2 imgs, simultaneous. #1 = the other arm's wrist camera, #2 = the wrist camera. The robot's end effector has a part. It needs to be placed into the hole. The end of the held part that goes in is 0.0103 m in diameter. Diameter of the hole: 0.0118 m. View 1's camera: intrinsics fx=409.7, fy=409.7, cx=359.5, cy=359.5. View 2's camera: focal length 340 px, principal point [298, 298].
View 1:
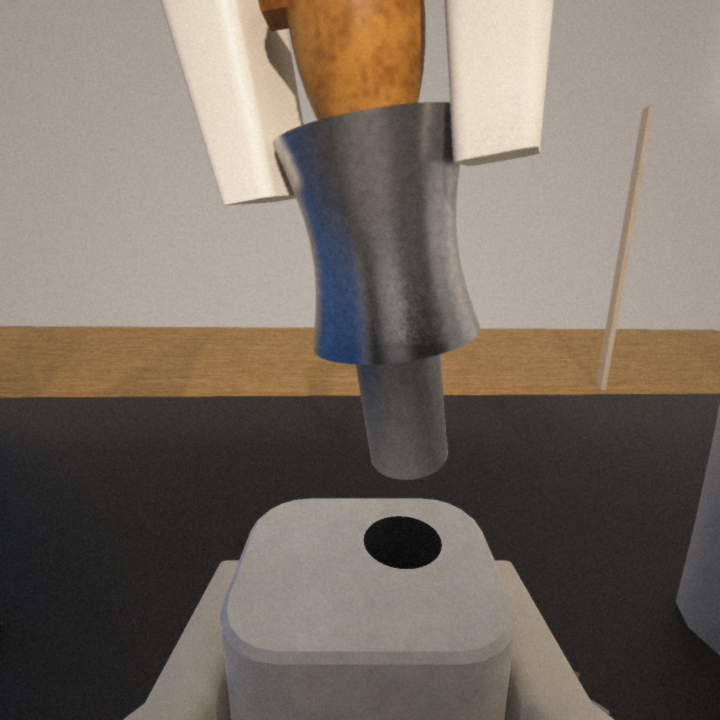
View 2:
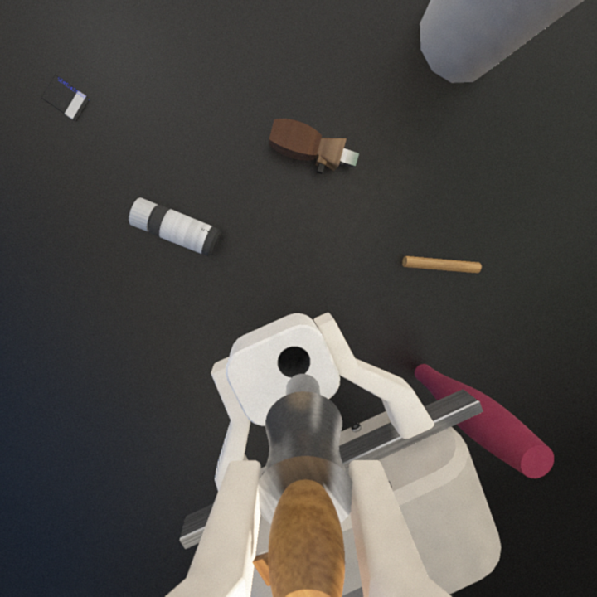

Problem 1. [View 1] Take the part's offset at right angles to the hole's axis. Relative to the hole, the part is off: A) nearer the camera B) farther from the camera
A
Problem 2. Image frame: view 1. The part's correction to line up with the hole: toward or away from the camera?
Away
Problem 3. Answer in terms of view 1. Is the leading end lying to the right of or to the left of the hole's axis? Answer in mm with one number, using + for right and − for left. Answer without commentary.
0.6
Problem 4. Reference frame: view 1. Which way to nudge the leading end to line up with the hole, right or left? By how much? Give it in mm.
0.6 mm left
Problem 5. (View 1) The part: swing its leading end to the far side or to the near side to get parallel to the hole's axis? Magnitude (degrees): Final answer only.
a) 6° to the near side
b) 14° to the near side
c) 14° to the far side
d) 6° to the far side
a
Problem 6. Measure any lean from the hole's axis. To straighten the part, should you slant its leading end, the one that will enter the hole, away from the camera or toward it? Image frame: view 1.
toward
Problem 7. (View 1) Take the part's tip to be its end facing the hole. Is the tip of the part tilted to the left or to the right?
The tip is tilted to the right.
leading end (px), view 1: [409, 456]
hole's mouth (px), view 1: [402, 540]
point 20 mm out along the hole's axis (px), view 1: [406, 417]
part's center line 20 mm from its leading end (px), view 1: [391, 312]
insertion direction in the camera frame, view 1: [0.00, 0.97, 0.25]
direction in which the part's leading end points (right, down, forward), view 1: [0.14, 0.93, 0.34]
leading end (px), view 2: [302, 388]
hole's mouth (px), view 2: [294, 362]
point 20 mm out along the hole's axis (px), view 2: [299, 385]
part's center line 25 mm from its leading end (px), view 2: [304, 445]
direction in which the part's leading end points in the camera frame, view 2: [0.00, -0.30, 0.95]
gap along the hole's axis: 15.5 mm
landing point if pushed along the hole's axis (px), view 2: [298, 369]
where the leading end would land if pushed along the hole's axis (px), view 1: [405, 554]
